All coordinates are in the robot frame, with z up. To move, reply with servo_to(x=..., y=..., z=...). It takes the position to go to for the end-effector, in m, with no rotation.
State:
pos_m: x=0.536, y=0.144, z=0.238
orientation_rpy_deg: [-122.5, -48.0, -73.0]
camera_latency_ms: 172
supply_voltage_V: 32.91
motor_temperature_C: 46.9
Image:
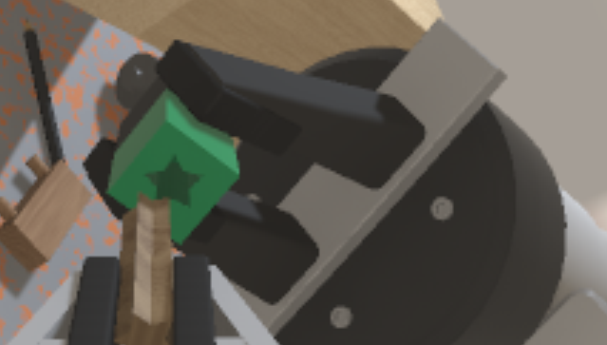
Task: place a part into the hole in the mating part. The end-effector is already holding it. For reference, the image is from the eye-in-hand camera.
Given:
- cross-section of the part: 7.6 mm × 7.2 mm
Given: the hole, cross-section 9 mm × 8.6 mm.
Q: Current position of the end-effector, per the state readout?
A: x=0.536, y=0.144, z=0.238
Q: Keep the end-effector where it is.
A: servo_to(x=0.536, y=0.144, z=0.238)
